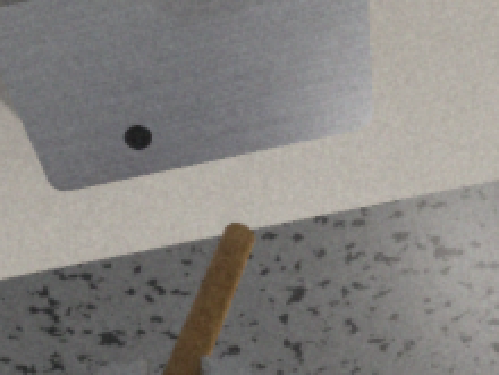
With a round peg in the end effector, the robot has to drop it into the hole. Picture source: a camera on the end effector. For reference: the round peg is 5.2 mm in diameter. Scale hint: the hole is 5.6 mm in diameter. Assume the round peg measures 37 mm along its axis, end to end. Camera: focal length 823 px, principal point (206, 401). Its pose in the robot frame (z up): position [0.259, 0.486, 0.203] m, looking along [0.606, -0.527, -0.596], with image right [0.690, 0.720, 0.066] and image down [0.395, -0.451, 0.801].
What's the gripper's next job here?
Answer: Tilt the round peg's back end 20.1° right and 2.7° to the far side, pivoting on its tip. Shift the round peg 16.4 mm left and 8.1 mm to the far side. Then slide it straight in.
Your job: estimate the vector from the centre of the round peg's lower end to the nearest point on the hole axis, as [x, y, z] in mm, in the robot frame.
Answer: [-4.8, -17.6, 0.0]
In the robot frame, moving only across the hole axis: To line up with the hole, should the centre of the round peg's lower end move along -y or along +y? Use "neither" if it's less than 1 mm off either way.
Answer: -y
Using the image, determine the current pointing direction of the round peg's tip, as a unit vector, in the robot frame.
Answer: [0.26, 0.23, -0.94]
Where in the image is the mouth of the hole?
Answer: (138, 137)
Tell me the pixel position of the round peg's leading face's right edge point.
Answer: (255, 238)
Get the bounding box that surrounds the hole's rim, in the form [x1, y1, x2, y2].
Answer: [123, 125, 152, 149]
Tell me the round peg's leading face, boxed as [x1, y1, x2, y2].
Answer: [223, 222, 255, 249]
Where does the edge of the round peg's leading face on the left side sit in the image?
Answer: (223, 233)
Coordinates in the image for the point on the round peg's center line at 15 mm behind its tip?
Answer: (213, 300)
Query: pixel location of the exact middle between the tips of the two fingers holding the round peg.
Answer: (175, 372)
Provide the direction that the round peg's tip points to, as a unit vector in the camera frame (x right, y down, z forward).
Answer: [0.28, -0.75, 0.60]
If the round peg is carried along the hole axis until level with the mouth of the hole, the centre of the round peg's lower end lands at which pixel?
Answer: (220, 94)
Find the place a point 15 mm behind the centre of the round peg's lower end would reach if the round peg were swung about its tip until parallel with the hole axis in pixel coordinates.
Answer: (248, 305)
